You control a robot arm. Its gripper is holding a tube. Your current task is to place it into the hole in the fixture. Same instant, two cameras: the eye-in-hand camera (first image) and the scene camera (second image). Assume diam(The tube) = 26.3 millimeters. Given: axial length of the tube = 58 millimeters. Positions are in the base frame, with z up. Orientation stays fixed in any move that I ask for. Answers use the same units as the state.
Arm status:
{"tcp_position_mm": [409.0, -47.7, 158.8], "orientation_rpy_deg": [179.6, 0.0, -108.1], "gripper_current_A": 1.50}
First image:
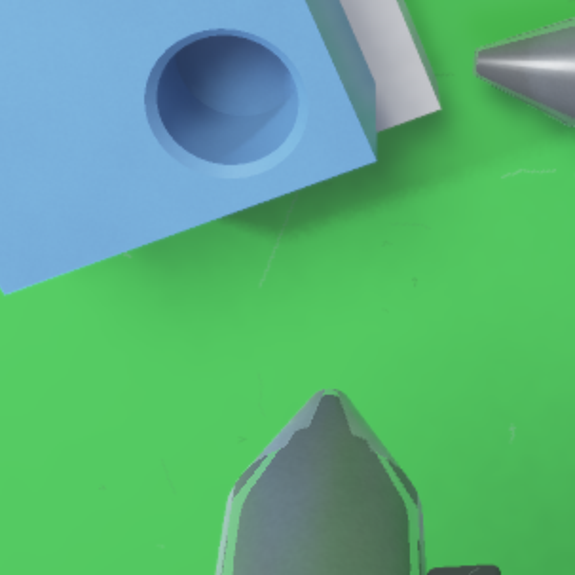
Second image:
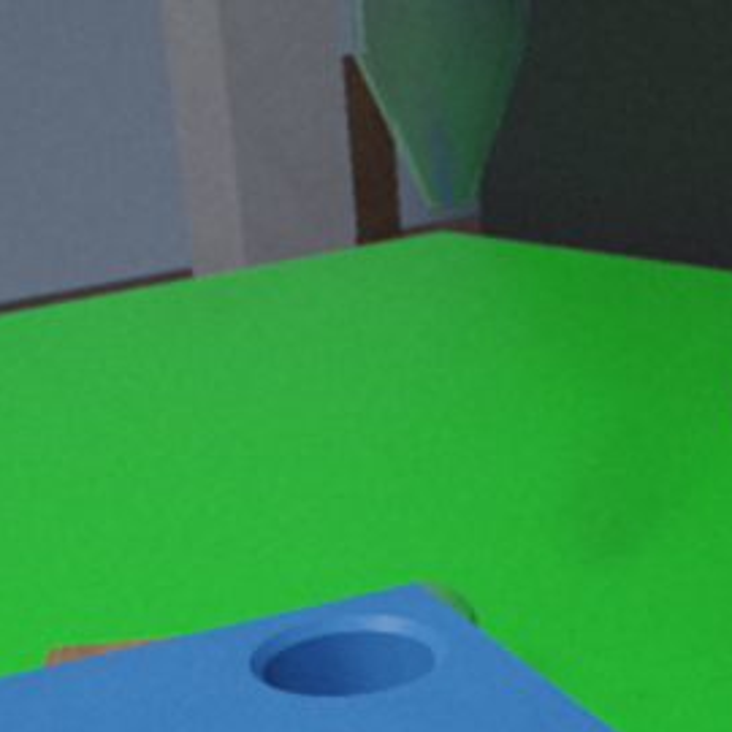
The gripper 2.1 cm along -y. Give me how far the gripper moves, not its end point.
[0.0, -21.0, 0.0]
